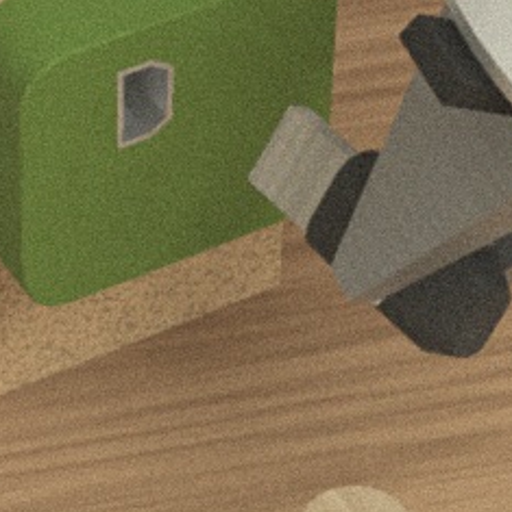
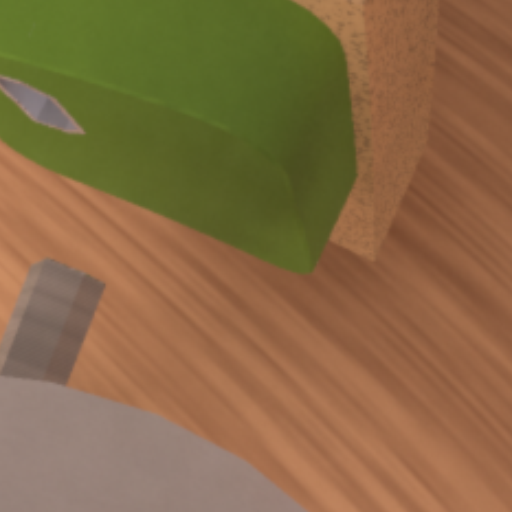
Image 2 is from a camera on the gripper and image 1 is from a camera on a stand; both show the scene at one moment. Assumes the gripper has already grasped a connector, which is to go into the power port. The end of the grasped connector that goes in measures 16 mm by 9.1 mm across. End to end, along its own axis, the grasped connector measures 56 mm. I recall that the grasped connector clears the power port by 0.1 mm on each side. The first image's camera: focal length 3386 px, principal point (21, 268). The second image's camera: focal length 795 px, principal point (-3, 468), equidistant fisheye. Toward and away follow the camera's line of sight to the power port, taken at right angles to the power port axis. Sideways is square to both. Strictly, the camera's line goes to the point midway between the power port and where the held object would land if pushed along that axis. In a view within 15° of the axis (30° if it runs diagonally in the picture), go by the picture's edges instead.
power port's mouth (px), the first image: (145, 101)
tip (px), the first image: (284, 143)
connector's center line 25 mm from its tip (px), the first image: (370, 222)
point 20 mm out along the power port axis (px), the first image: (200, 165)
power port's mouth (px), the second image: (39, 106)
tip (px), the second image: (68, 272)
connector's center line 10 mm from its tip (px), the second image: (42, 338)
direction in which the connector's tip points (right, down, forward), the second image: [0.36, -0.92, -0.15]
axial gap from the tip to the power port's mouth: 21.6 mm
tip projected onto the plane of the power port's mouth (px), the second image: (135, 140)
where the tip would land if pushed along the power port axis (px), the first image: (223, 75)

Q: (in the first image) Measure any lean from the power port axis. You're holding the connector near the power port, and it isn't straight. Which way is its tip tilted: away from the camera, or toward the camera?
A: toward

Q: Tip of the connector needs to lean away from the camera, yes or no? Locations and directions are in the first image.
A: Yes

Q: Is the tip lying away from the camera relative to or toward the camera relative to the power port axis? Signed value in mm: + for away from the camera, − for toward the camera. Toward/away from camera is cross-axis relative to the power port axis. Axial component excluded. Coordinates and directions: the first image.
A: 9.1

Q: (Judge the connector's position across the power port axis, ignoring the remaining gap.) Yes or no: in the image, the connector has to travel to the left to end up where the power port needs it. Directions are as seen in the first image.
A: Yes

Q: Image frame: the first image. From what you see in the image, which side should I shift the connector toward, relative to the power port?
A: The left

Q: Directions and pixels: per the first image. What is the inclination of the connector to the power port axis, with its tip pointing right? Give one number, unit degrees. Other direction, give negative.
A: -4.7

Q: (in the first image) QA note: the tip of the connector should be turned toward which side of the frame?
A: Right

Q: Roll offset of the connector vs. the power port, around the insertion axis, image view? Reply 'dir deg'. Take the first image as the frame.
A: cw 33.3

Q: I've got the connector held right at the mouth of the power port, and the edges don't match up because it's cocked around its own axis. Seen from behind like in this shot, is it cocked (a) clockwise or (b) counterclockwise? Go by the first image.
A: a

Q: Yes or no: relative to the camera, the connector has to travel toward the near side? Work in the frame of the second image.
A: No
